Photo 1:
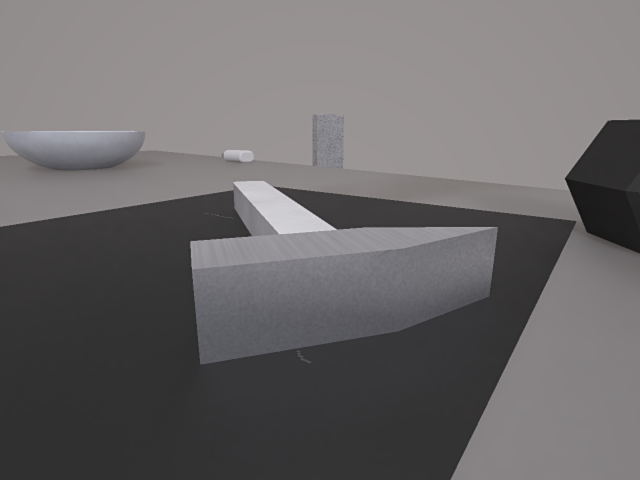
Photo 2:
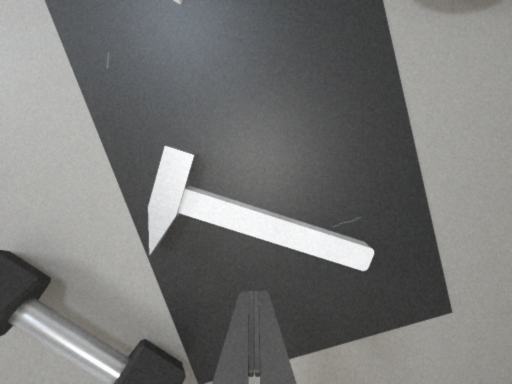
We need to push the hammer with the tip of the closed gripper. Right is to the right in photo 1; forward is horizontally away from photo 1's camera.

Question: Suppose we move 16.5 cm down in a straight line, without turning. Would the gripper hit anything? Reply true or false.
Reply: true
